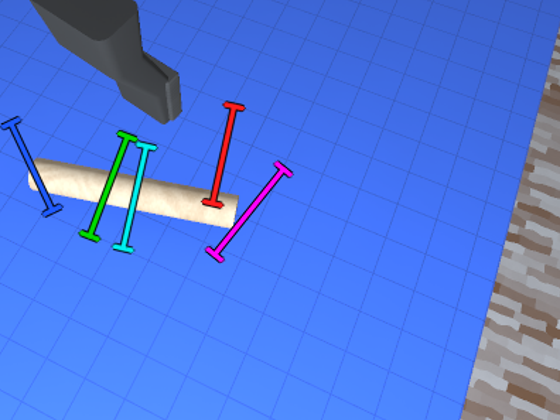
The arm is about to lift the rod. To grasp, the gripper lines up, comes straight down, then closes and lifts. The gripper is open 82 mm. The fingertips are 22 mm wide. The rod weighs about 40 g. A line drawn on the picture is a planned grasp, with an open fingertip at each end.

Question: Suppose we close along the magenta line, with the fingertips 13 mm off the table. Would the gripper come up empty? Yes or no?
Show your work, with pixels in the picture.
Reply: Open fingertips: (214, 254) and (283, 169)
Way in: clear.
The fingers overlap it by 11 mm from their tips.
They meet a corner or a slope.
That's too steep for friction to hold.
Answer: Yes
